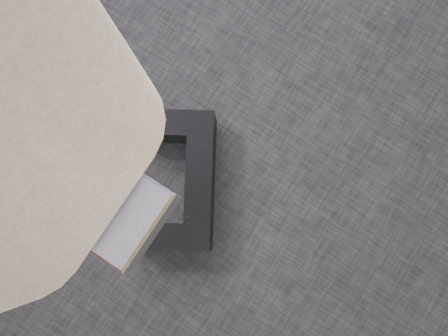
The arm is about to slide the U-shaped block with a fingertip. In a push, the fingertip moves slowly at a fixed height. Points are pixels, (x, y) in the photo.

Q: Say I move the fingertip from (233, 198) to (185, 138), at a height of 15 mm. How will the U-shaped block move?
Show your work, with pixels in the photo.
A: In the photo, it goes mostly up.
The center of mass is at (183, 181).
The push's line passes right of the center of mass.
Pushing up, right of the center of mass, turns it counterclockwise.
Answer: It slides, and turns counterclockwise by about 20° (seen from above).
